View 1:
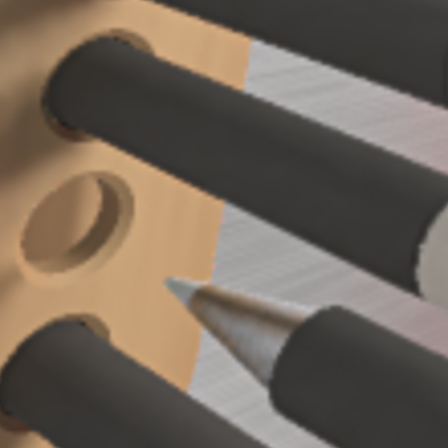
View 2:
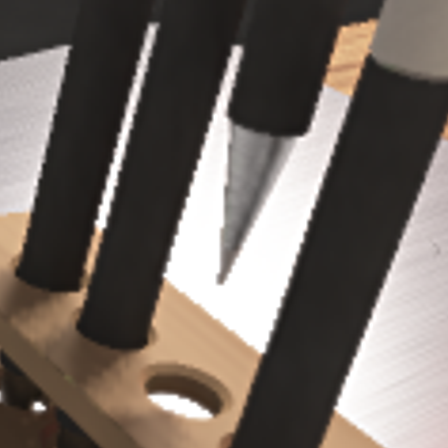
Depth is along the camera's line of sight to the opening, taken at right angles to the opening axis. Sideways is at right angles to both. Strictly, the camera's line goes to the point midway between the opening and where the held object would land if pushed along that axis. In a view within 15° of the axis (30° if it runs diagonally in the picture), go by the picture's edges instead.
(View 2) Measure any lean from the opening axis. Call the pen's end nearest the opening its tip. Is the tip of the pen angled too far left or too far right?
Too far right
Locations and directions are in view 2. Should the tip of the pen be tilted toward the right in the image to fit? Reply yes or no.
no
